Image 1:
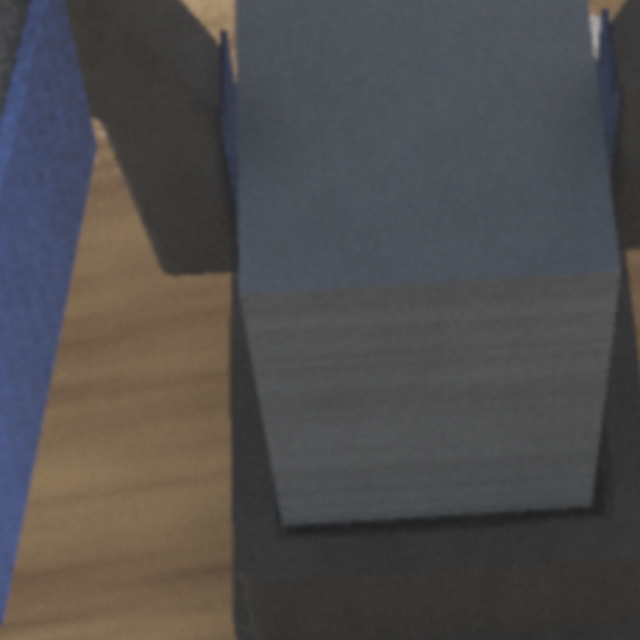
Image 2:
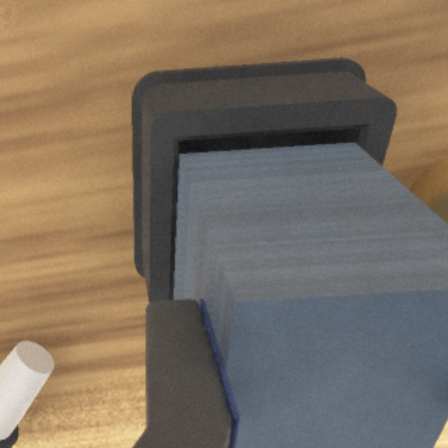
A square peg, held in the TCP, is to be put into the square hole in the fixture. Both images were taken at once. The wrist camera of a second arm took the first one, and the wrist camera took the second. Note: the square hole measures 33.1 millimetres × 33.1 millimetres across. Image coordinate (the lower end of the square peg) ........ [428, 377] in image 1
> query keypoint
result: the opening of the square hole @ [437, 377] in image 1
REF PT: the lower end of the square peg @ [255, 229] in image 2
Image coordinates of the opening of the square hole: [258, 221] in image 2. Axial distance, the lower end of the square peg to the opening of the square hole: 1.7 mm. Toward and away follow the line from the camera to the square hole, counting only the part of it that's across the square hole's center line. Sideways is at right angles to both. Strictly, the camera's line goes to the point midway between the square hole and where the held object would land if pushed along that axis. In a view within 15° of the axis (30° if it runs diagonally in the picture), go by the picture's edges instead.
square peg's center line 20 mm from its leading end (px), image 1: [425, 285]
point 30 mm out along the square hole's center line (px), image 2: [303, 304]
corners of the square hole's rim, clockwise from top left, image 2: [179, 142], [363, 130], [324, 287], [173, 296]
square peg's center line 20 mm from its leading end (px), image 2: [282, 281]
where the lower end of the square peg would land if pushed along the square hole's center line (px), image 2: [253, 225]
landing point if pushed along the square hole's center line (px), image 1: [428, 384]
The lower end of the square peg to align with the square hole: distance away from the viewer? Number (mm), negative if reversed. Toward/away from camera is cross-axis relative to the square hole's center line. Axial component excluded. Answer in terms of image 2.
0
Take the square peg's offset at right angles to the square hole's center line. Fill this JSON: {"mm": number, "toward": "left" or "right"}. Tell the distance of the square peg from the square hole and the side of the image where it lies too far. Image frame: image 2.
{"mm": 1, "toward": "left"}
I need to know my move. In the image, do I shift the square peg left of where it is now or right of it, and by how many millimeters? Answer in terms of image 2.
Right of it, 1 mm
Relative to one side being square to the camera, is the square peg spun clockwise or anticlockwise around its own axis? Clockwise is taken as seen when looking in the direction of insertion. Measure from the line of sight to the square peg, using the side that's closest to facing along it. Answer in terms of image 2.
clockwise
